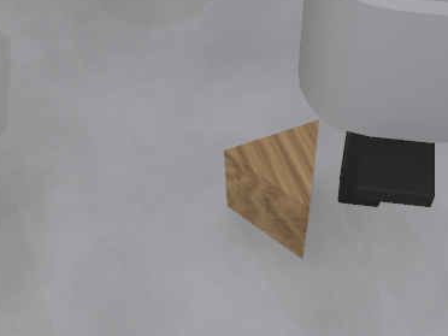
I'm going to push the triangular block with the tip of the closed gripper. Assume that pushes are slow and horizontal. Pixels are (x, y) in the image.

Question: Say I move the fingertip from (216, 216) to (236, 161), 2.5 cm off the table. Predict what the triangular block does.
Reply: It slides, and turns clockwise by about 45° (seen from above).
